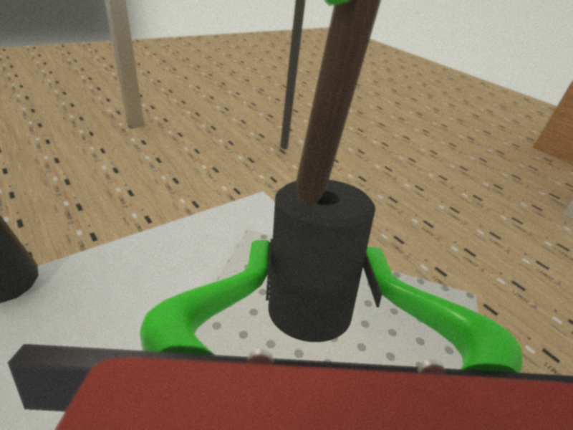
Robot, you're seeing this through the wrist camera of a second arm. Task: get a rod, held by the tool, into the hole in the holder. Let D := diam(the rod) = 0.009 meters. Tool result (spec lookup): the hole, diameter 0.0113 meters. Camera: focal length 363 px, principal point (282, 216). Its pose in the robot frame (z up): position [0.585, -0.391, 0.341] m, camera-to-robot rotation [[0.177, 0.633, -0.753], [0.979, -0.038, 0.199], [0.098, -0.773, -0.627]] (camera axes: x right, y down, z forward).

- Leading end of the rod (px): (307, 199)
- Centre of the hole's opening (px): (322, 197)
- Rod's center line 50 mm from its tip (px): (354, 12)
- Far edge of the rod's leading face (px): (308, 193)
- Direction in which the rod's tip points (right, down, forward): [-0.15, 0.73, 0.67]
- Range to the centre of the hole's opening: 12.0 cm
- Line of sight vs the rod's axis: 52 deg
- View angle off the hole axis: 65 deg
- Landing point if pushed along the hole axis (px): (306, 211)
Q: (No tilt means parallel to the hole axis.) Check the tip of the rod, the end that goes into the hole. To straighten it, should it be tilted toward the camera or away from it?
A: Toward the camera
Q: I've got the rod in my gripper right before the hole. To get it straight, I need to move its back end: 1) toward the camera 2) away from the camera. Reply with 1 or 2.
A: 2
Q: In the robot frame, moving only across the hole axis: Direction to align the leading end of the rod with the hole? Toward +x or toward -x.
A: -x
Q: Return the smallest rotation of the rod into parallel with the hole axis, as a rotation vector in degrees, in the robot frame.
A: [2, -14, 0]
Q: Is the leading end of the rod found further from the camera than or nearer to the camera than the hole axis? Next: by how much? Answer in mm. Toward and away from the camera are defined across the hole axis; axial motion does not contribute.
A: Nearer, 11.0 mm
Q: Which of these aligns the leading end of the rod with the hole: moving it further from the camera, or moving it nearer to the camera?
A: Further
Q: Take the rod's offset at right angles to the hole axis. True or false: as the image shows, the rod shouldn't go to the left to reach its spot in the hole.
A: True
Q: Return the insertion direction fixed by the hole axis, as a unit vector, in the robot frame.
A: [0.17, 0.00, -0.98]
